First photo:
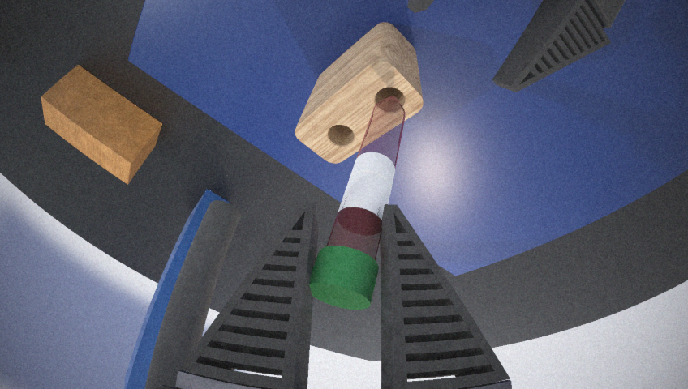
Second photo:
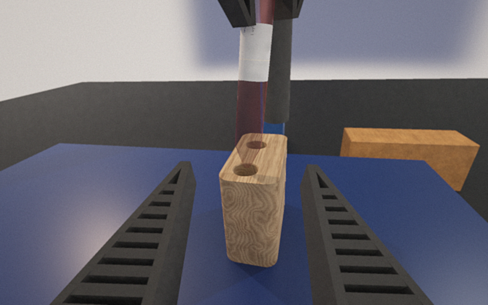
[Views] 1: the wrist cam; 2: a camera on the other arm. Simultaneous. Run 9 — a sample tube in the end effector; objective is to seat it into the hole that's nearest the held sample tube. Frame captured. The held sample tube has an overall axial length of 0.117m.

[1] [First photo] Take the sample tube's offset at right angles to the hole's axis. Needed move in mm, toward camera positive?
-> -4.2 mm
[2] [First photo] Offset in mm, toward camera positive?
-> 4.2 mm
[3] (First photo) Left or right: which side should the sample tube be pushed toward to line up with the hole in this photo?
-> left
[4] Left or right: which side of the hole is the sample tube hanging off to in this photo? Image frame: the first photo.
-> right
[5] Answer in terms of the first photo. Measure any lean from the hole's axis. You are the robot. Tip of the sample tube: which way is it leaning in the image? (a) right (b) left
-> a
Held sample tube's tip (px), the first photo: [392, 98]
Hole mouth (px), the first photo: [389, 100]
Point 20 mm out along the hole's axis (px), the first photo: [389, 119]
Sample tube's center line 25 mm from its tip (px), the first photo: [386, 123]
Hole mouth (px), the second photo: [245, 169]
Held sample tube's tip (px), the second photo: [246, 166]
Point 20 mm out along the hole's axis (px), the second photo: [244, 143]
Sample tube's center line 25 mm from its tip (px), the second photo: [249, 132]
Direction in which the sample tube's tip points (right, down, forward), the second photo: [-0.06, 0.92, 0.39]
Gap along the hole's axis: 4.6 mm
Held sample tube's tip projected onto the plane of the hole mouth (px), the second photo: [247, 172]
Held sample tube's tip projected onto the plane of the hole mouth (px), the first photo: [393, 94]
